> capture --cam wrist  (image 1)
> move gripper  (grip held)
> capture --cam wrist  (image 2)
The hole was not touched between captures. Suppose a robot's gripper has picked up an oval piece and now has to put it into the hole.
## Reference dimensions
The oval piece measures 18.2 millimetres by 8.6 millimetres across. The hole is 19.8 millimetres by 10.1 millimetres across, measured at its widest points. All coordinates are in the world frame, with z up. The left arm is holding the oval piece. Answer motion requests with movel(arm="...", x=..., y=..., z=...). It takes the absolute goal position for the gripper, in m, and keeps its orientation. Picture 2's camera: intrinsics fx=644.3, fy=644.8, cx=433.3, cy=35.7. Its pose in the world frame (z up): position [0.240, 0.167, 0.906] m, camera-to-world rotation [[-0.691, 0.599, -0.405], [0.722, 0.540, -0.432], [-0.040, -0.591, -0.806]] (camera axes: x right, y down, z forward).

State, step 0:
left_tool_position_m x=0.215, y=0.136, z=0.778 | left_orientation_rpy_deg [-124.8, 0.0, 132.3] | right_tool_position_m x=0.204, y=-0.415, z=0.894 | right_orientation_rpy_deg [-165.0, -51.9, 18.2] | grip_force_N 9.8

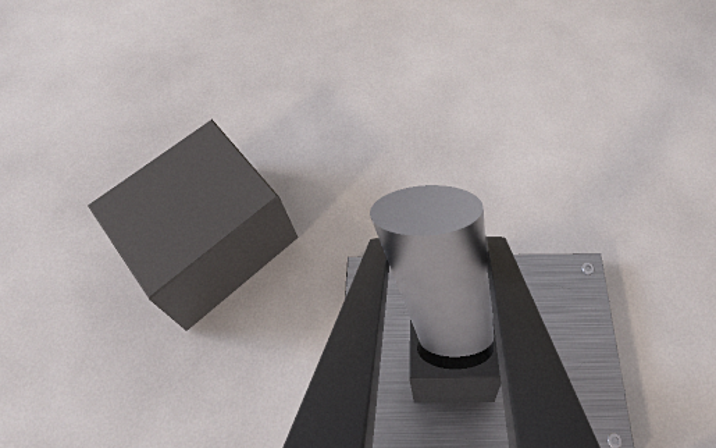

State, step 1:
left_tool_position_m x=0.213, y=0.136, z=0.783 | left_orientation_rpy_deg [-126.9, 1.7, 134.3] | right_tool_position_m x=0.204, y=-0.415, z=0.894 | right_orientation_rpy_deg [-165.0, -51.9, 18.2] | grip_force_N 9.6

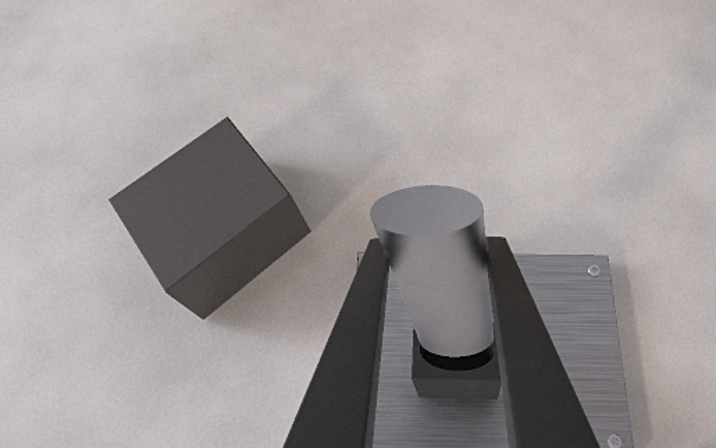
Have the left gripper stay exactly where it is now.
movel(arm="left", x=0.213, y=0.136, z=0.783)
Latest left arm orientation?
[-126.9, 1.7, 134.3]
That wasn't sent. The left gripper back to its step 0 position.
movel(arm="left", x=0.215, y=0.136, z=0.778)
